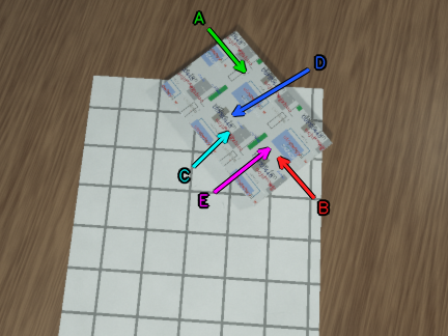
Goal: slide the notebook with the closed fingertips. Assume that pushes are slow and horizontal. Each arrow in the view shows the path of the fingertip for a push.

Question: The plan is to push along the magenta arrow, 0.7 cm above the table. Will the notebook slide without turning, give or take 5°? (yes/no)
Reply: no
